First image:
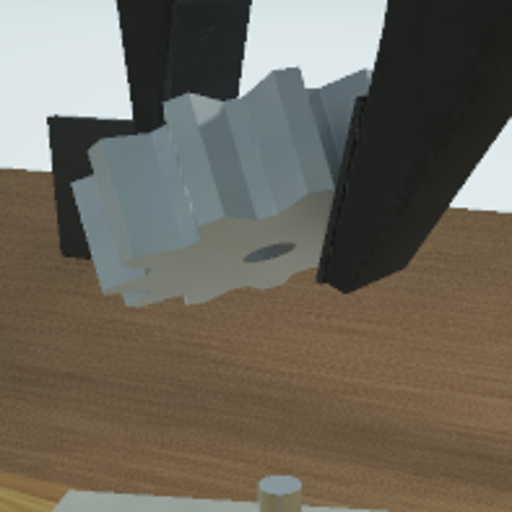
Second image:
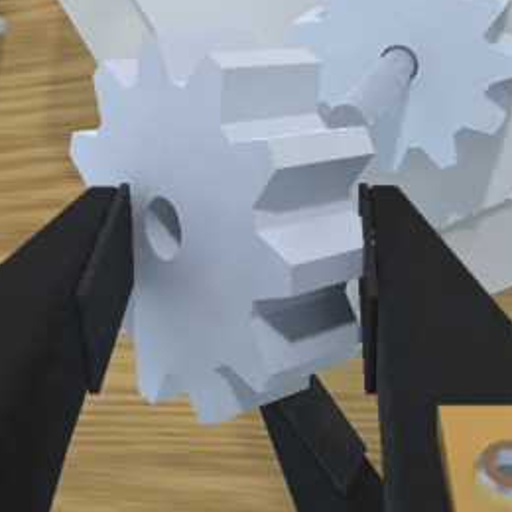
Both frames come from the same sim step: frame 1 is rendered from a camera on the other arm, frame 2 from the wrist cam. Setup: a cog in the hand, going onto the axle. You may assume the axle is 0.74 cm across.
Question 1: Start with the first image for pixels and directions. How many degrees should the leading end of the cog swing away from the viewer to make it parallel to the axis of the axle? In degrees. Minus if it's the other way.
26
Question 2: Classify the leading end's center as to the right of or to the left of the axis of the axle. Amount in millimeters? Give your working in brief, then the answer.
Leading end at [269, 252], axle at [280, 484]
Gap along the axis ≈ 38.6 mm
Pushed straight on, it lands at [271, 481]
Its miss has a component of 8.4 px to the left
Scale that way ≈ 5.94 px/mm
Offset = 8.4 / 5.94 = 1.4 mm
So: Left, 1.4 mm
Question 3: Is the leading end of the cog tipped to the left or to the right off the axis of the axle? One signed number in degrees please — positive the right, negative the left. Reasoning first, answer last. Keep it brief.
Leading end at [269, 252]
10 mm back along its center line: [251, 189]
If it were straight, that would be at [269, 184]
The difference has a component of 18.3 px to the left
At about 6.73 px/mm, that's 18.3 / 6.73 = 2.7 mm
Its rear end leans asin(2.7 / 10) = 16° that way, so its leading end points to the right
So: 16
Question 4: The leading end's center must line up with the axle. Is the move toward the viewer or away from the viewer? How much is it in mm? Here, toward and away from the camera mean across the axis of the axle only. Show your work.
The first image: leading end at [269, 252], axle at [280, 484]
The second image: leading end at [257, 209], axle at [346, 123]
Let g be the gap along the axis, d the offset away from the first image's camera, and s the offset to the right in the first image
s ≈ -1.4 mm
In the first image it looks 35.1 mm out along the axis: 0.9 g + 0.44 d = 35.1
In the second image it looks -1.5 mm across the axis (right is positive): -0.98 d + 0.19 s = -1.5
Solving: g = 38.4 mm, d = 1.3 mm
So: Toward, 1.3 mm
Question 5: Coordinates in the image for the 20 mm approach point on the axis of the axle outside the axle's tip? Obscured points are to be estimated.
[279, 371]
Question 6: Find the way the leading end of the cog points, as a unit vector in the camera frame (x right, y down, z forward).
[0.28, 0.96, 0.01]
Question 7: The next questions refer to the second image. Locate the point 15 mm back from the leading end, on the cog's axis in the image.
[169, 226]
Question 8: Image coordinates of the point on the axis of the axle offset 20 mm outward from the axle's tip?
[311, 164]
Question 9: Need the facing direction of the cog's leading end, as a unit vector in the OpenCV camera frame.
[0.74, -0.09, 0.67]
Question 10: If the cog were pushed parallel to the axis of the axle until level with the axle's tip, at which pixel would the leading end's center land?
[336, 122]
